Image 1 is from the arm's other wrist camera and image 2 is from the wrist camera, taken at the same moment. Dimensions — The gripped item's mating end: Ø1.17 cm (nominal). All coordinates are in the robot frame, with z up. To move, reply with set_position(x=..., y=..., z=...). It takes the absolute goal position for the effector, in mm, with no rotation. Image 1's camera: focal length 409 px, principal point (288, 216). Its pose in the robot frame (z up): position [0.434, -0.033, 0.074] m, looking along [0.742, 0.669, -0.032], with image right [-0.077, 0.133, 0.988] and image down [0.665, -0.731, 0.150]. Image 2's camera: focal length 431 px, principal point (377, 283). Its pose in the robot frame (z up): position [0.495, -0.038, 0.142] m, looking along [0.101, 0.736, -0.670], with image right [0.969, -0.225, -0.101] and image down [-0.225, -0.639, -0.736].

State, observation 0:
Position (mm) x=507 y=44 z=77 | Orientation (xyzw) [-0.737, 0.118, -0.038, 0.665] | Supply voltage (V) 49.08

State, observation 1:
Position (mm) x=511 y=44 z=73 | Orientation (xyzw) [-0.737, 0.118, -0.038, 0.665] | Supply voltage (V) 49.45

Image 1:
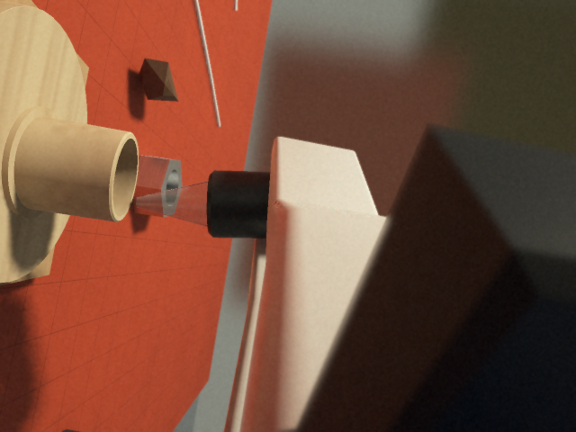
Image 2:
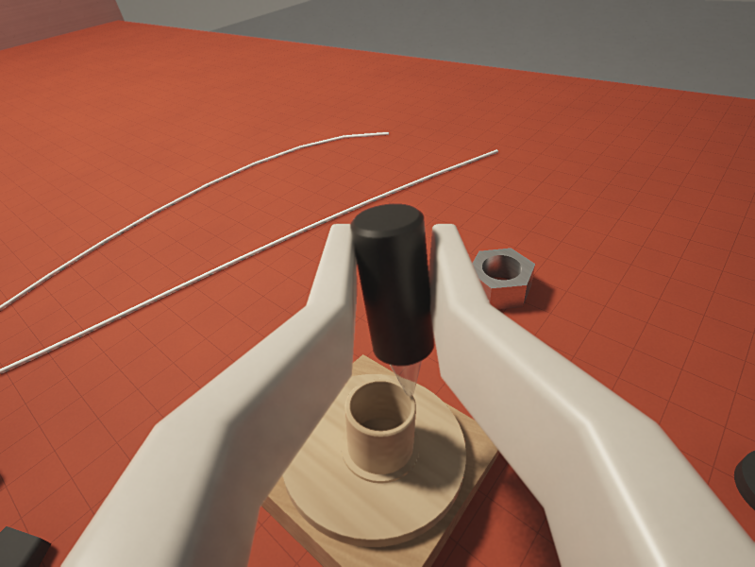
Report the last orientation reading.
[-0.737, 0.118, -0.038, 0.665]

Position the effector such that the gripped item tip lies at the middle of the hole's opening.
set_position(x=502, y=43, z=73)
